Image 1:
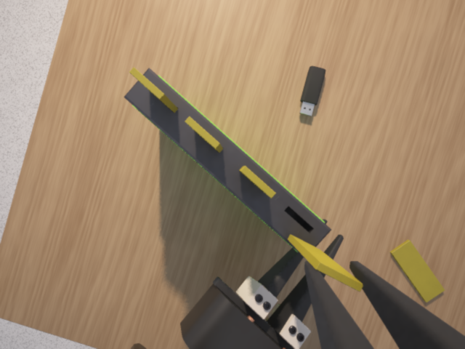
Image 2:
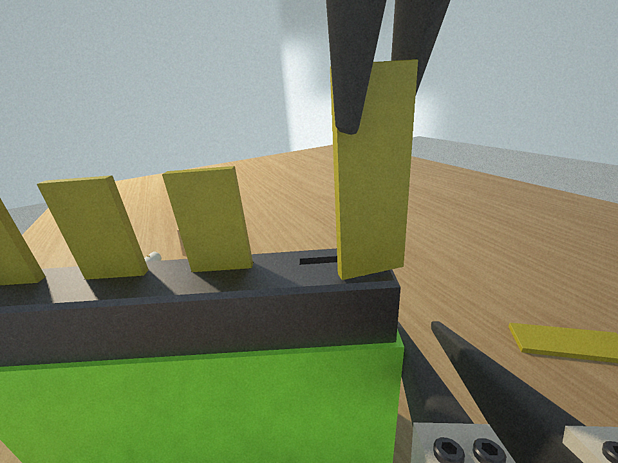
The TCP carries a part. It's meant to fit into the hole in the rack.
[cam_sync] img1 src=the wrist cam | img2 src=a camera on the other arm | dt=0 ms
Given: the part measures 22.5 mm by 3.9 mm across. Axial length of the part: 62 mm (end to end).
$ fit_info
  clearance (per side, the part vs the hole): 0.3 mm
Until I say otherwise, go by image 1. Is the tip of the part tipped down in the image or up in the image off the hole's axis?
Down
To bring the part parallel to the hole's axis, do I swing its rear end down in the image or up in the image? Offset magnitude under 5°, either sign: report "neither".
neither
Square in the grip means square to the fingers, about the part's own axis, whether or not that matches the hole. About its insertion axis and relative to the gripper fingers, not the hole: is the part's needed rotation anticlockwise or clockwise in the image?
anticlockwise
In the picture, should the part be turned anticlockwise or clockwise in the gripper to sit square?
anticlockwise
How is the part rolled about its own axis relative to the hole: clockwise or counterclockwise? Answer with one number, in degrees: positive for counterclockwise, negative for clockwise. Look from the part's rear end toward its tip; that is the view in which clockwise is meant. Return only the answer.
+14
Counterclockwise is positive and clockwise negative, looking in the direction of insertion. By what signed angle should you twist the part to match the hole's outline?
-14°
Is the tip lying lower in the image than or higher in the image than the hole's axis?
Lower
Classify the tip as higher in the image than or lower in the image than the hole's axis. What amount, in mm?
Lower, 16 mm
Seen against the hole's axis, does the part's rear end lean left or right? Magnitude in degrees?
Right, 1°
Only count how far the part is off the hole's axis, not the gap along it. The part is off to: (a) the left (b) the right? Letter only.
b
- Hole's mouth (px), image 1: (299, 219)
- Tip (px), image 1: (303, 244)
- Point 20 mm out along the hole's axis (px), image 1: (306, 225)
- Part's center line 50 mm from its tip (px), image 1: (330, 268)
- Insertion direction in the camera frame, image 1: [0.03, -0.02, 1.00]
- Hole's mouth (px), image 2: (330, 259)
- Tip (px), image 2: (370, 270)
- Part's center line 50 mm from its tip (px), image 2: (373, 113)
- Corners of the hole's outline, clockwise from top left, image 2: (299, 258), (359, 254), (361, 260), (299, 264)
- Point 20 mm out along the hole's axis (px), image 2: (327, 210)
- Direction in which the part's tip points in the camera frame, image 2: [0.07, 0.91, 0.41]
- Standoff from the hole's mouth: 1 mm
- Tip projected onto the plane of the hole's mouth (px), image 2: (370, 273)
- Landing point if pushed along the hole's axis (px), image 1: (303, 243)
